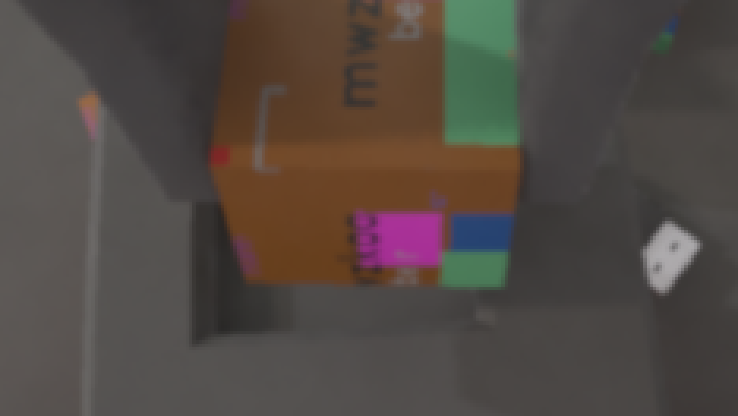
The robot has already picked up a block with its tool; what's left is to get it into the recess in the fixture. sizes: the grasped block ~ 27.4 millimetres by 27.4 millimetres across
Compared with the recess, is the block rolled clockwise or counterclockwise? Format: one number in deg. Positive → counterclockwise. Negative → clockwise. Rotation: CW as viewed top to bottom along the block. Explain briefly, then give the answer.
Across its bottom, its midline runs from (256, 171) to (499, 174)
Matched to the recess, that would run from (256, 180) to (498, 165)
So it's rolled about 5° clockwise
Answer: -5
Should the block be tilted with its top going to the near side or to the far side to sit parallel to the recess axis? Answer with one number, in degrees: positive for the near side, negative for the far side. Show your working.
If it were straight, the block would be seen about 26° from end-on
It's seen about 29° from end-on
Its top leans 29 - 26 = 3° to the far side, so its bottom points to the near side
Answer: 3
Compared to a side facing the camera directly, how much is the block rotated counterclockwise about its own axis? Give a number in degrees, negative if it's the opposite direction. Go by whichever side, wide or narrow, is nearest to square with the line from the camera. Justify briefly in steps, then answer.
Across its bottom, its midline runs from (256, 171) to (499, 174)
Square to the camera, that would run from (256, 180) to (498, 165)
So it's rolled about 5° clockwise
Answer: -5
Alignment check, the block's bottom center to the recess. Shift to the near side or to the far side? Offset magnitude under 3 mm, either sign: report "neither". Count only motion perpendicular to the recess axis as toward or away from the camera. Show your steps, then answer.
Bottom at (377, 173), recess at (335, 200)
Gap along the axis ≈ 10.1 mm
Pushed straight in, it lands at (381, 209)
Its miss has a component of 15.8 px to the near side
Scale that way ≈ 7.55 px/mm
Offset = 15.8 / 7.55 = 2.1 mm
Answer: neither
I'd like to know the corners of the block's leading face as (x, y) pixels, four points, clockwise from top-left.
(266, 70), (496, 73), (502, 286), (246, 282)
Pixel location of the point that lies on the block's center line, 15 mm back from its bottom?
(373, 101)
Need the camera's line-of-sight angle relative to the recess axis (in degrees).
25
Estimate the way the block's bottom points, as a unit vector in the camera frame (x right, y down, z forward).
[-0.02, 0.56, 0.83]
